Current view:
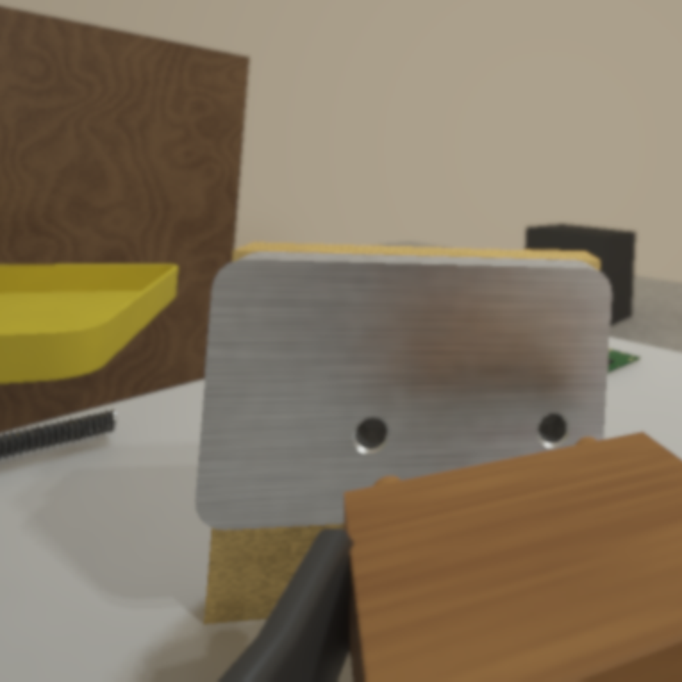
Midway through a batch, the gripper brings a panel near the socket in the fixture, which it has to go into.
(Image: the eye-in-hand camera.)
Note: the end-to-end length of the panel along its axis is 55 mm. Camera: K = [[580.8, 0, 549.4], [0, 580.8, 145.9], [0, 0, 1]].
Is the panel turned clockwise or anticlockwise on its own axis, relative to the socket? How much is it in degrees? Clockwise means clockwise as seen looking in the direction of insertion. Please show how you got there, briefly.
Across its leading end, its midline runs from [368, 495] to [597, 448]
Matched to the socket, that would run from [369, 487] to [597, 454]
So it's rolled about 3° anticlockwise
Answer: Anticlockwise, 3°
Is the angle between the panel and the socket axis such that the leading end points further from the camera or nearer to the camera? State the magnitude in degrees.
0°
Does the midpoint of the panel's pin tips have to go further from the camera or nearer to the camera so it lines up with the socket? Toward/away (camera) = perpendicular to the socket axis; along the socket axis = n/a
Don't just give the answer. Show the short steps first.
Leading end at [492, 470], socket at [464, 432]
Gap along the axis ≈ 16.0 mm
Pushed straight in, it lands at [485, 431]
Its miss has a component of 4.0 px further from the camera
Scale that way ≈ 4.69 px/mm
Offset = 4.0 / 4.69 = 0.9 mm
Answer: Nearer
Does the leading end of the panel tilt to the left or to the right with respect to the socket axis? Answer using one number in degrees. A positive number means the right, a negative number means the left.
-12
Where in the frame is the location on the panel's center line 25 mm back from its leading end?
[542, 545]
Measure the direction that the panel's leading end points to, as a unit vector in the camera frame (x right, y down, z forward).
[-0.39, 0.07, 0.92]
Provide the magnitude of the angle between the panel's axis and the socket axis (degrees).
12°
